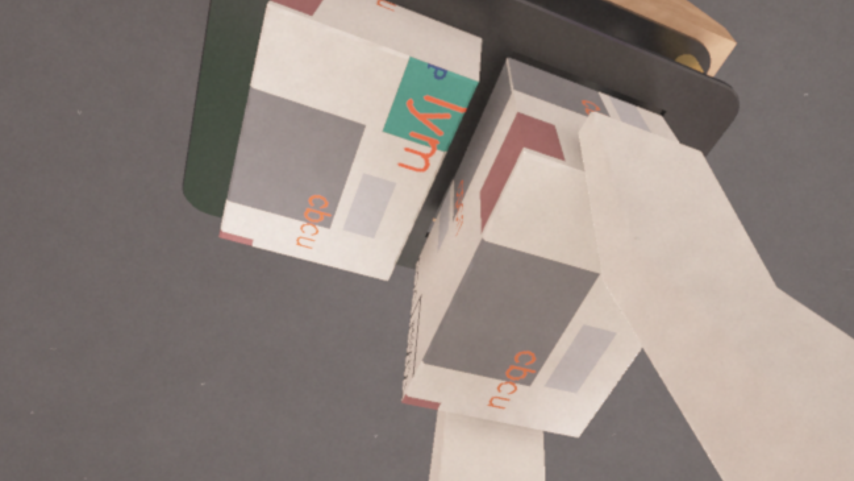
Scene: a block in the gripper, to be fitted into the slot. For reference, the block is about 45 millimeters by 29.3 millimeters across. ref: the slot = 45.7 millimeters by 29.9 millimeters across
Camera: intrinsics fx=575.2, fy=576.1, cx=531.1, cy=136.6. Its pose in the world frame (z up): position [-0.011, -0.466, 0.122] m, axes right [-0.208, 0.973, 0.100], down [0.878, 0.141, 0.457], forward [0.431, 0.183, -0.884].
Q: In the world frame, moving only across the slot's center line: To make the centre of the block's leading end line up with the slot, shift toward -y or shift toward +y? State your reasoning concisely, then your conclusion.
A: Move to the right ≈ 1.0 mm, along [-0.27, 0.96, 0.07]
Move further from the camera ≈ 0.7 mm, along [0.95, 0.28, -0.12]
y: 1.0 × 0.96 + 0.7 × 0.28 = 1.2 mm
Answer: +y
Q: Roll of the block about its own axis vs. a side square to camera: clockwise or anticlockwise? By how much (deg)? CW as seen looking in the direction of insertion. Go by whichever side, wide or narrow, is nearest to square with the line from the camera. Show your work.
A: Across its leading end, its midline runs from (460, 168) to (600, 213)
Square to the camera, that would run from (457, 205) to (608, 177)
So it's rolled about 33° clockwise
Answer: 33° clockwise
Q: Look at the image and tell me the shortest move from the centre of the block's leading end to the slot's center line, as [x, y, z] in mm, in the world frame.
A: [0.4, 1.2, 0.0]
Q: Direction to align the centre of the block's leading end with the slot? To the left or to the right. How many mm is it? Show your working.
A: Leading end at (533, 191), slot at (537, 178)
Gap along the axis ≈ 4.7 mm
Pushed straight in, it lands at (532, 175)
Its miss has a component of 5.3 px to the left
Scale that way ≈ 5.23 px/mm
Offset = 5.3 / 5.23 = 1.0 mm
Answer: 1.0 mm right
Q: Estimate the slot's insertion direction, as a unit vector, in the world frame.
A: [-0.14, 0.03, -0.99]
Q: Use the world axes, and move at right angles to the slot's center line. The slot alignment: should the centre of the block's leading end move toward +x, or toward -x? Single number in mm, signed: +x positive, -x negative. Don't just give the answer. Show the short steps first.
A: Move to the right ≈ 1.0 mm, along [-0.27, 0.96, 0.07]
Move further from the camera ≈ 0.7 mm, along [0.95, 0.28, -0.12]
x: 1.0 × -0.27 + 0.7 × 0.95 = 0.4 mm
Answer: 0.4
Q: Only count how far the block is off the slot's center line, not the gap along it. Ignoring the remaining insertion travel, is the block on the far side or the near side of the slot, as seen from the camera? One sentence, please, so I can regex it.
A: It is on the near side.
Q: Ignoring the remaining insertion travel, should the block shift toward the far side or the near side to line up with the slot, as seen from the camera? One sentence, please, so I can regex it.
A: It should shift toward the far side.
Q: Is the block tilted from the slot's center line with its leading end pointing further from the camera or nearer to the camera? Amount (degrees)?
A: 6° further
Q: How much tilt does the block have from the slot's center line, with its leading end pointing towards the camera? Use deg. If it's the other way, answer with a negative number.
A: -6
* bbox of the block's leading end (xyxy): [419, 59, 657, 295]
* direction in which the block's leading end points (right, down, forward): [-0.10, -0.47, 0.87]
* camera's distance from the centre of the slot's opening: 11.1 cm
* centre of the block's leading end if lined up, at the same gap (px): (538, 194)
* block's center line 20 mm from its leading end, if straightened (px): (538, 275)
